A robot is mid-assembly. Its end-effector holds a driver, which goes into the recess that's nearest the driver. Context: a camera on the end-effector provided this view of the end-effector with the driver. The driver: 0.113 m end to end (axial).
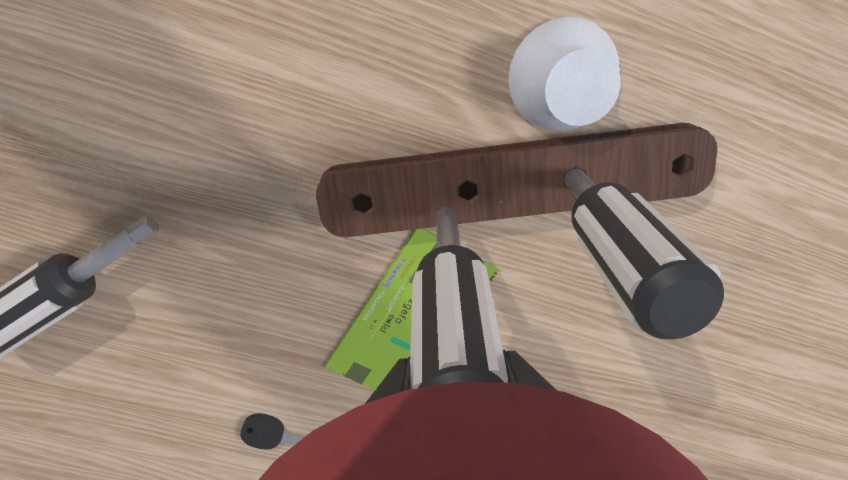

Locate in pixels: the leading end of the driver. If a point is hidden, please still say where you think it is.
(446, 215)

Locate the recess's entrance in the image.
(468, 191)

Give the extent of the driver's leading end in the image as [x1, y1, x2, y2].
[437, 207, 454, 223]

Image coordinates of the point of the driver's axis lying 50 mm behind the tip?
(451, 278)

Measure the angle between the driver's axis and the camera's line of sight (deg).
25 degrees

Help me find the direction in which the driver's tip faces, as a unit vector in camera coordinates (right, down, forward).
[0.00, -0.47, 0.88]

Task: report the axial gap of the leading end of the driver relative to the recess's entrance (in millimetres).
9.6 mm

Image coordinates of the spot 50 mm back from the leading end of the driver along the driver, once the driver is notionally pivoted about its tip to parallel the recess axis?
(456, 273)

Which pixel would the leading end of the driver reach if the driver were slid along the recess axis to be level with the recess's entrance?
(444, 206)

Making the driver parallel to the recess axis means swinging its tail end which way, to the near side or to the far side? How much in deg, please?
Near side, 2 degrees

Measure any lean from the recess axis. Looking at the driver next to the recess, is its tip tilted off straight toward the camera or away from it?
Its tip is tilted off toward the camera.

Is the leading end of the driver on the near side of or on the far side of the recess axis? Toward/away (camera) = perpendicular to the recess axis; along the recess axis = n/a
Far side

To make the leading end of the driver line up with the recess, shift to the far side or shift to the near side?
Near side

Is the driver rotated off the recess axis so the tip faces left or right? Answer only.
Right

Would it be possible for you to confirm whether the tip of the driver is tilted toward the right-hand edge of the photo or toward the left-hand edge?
It is tilted toward the right-hand edge.
